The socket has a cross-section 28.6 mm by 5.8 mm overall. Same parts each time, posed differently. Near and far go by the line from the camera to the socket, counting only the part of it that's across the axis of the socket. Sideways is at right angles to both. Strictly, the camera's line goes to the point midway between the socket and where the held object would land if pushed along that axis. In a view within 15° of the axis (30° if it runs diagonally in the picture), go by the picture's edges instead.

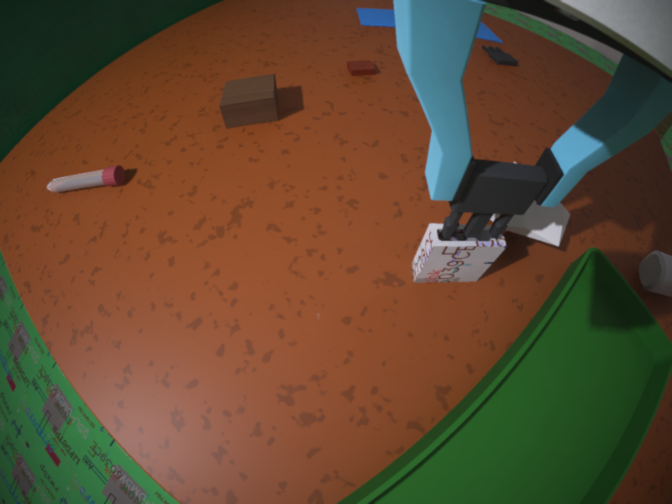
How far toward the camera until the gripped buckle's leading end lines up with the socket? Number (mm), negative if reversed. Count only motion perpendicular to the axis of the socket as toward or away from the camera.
0

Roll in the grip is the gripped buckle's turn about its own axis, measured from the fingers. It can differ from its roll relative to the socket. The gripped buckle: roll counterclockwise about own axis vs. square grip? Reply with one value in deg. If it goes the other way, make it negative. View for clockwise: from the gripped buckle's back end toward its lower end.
0

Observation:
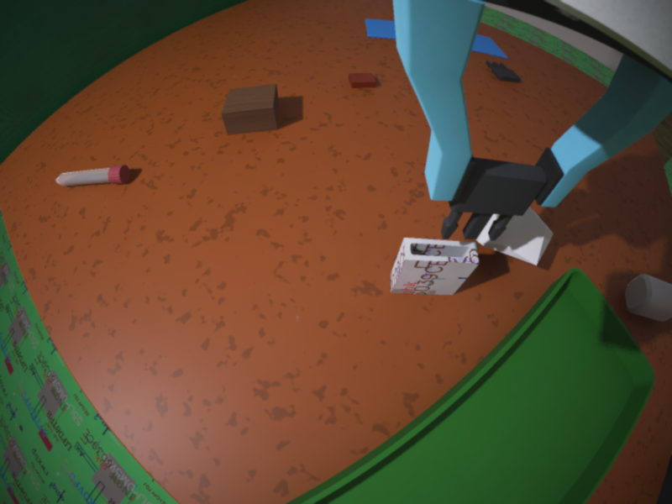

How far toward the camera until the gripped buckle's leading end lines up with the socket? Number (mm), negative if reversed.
5

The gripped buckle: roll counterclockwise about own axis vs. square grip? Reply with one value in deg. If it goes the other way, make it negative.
0

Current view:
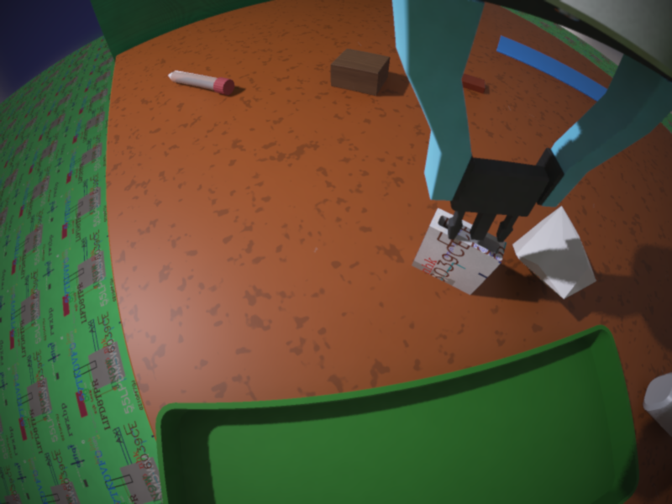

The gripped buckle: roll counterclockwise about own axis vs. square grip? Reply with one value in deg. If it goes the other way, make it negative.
-6

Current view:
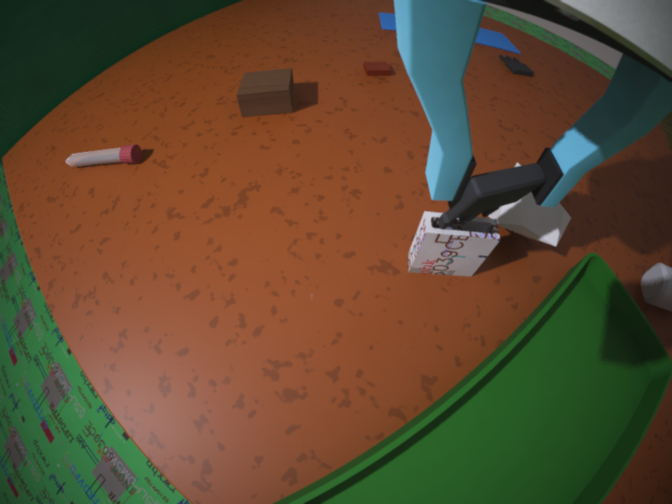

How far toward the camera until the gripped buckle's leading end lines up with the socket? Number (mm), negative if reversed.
2

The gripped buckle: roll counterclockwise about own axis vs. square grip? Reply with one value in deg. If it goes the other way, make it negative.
16

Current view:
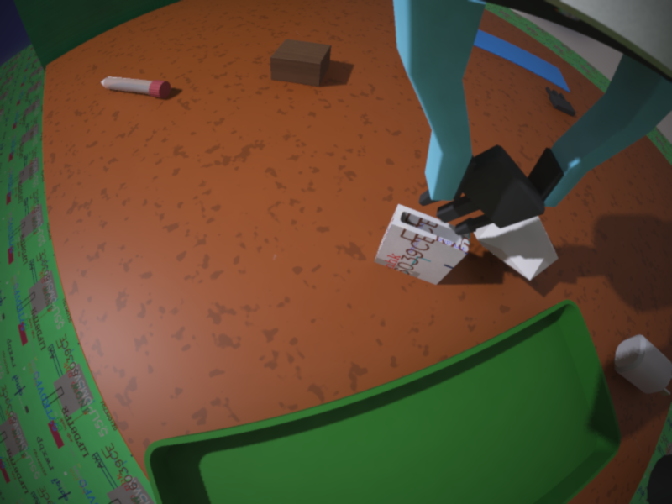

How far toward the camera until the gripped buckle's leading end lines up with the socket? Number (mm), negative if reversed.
2

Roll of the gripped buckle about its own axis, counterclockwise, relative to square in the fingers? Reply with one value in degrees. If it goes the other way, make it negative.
-22

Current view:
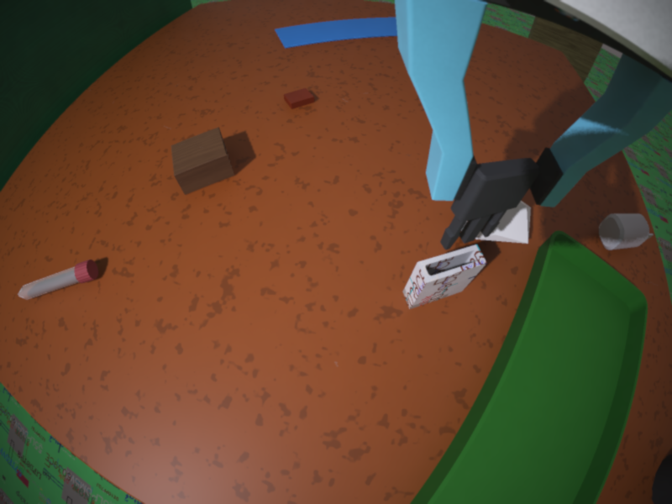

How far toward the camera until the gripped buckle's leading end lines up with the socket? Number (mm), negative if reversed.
-2

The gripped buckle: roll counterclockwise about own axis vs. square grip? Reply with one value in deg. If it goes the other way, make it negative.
21

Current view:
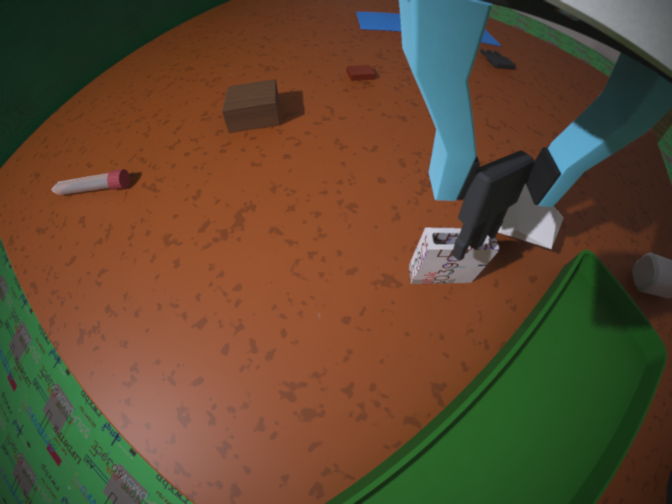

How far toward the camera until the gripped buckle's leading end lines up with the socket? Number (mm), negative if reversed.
-6

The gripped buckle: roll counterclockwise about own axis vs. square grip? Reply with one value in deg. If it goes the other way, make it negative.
32

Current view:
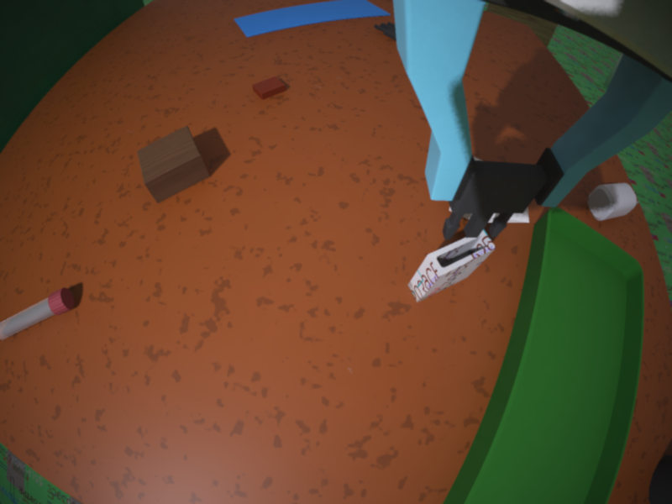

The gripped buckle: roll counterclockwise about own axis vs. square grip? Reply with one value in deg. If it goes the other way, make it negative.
3
